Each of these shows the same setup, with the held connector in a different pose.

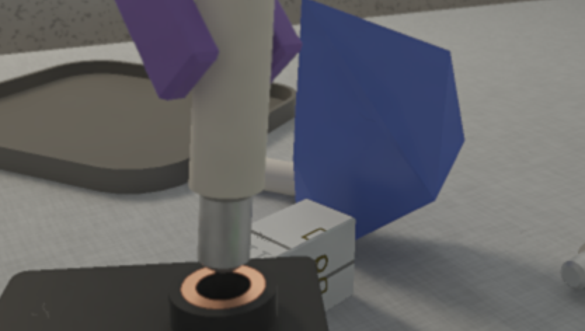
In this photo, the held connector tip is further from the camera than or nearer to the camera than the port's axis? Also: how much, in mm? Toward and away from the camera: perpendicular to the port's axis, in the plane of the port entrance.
0.0 mm
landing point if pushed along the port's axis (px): [223, 285]

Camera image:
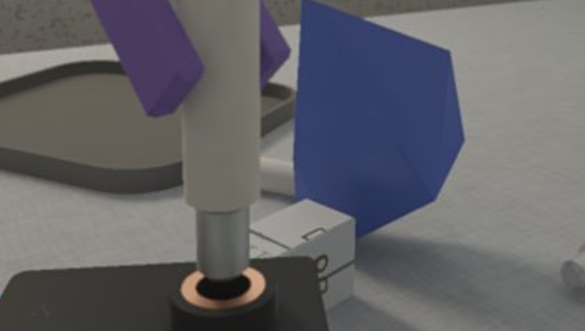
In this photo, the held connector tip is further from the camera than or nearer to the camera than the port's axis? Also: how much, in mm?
0.0 mm
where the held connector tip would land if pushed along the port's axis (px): [223, 285]

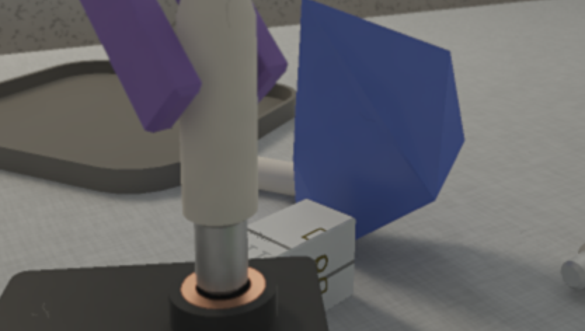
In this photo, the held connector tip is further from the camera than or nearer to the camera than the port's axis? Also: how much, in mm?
nearer, 0.1 mm
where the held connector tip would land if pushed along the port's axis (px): [222, 286]
